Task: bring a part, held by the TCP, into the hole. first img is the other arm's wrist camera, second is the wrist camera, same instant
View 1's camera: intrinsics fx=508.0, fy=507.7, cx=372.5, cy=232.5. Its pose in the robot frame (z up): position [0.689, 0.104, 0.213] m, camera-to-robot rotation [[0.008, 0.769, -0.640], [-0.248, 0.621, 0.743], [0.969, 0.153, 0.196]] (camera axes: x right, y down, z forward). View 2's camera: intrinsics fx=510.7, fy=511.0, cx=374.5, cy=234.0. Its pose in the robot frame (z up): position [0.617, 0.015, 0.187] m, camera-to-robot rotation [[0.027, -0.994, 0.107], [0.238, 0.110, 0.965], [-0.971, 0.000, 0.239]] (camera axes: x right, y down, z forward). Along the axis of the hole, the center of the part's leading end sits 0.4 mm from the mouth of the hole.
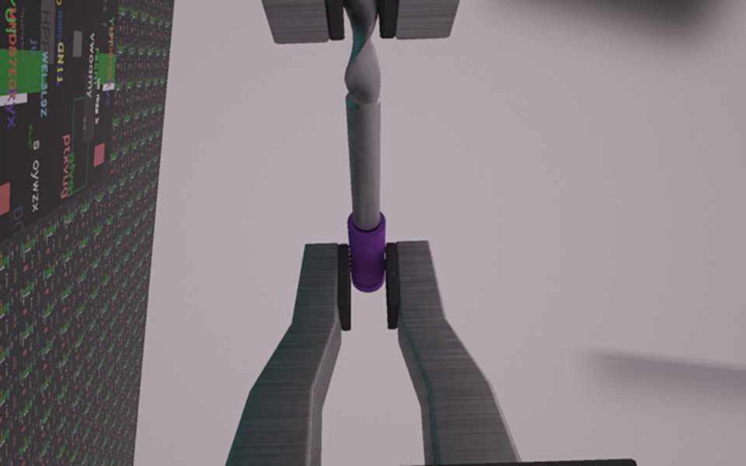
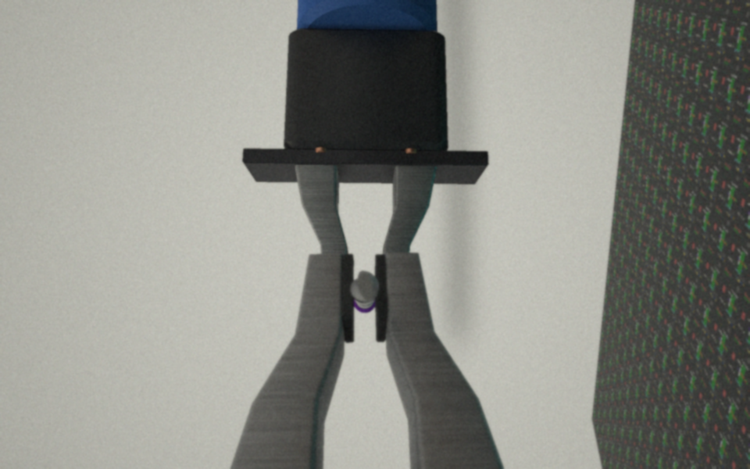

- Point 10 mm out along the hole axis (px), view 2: (364, 298)
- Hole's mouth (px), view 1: (366, 221)
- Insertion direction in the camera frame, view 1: [0.01, 0.60, 0.80]
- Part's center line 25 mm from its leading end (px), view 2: (364, 296)
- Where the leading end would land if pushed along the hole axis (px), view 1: (366, 221)
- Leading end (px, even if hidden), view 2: (364, 299)
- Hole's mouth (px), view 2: (364, 299)
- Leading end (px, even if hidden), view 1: (366, 220)
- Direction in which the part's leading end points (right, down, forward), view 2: [-0.02, 0.16, 0.99]
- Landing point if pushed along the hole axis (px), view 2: (364, 299)
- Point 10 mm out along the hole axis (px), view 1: (365, 192)
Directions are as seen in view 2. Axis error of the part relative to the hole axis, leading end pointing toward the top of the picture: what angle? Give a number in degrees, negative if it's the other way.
0
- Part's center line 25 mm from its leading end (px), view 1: (364, 138)
